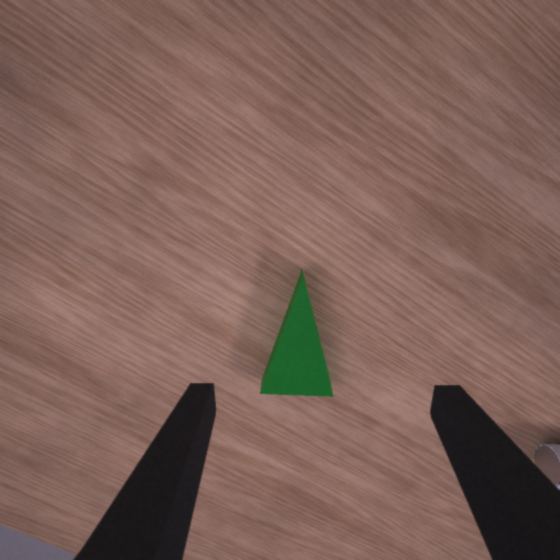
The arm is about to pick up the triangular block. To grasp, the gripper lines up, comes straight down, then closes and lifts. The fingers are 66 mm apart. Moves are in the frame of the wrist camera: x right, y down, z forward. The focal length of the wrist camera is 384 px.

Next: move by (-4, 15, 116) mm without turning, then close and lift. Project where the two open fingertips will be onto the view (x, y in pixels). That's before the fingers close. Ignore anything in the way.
(240, 364) and (349, 364)

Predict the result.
It's held firmly, and lifts cleanly.
